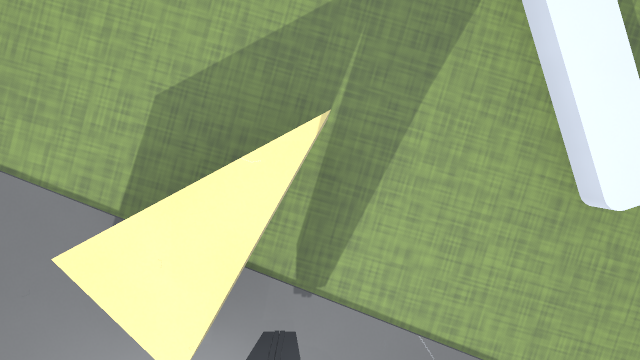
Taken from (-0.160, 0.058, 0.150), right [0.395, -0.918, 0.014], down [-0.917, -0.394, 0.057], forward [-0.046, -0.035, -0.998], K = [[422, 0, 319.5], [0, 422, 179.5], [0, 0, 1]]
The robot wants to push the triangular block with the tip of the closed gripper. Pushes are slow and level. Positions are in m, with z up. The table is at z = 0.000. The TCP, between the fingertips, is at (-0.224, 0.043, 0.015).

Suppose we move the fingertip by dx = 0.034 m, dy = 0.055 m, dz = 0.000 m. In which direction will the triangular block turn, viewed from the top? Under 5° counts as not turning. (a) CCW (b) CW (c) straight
b

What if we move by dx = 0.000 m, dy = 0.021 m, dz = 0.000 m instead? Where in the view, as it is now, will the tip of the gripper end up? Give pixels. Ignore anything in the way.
(221, 328)

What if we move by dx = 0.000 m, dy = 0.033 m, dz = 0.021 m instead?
(163, 343)
